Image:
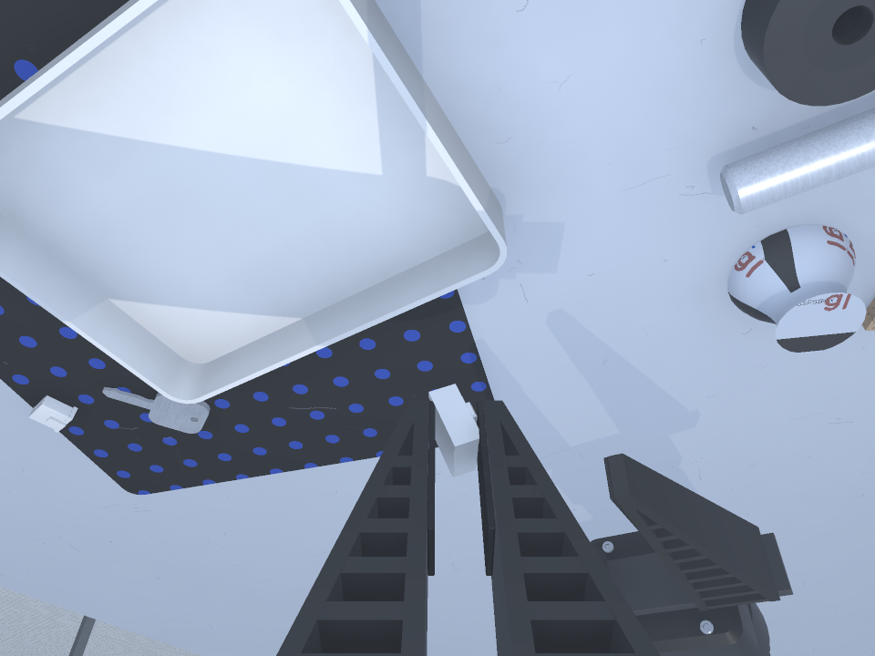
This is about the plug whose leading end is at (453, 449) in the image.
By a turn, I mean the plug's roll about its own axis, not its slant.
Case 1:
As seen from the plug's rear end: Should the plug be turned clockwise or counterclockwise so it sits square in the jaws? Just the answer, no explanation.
clockwise
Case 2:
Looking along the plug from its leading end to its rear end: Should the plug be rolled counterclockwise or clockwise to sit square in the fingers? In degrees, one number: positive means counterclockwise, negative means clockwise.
22
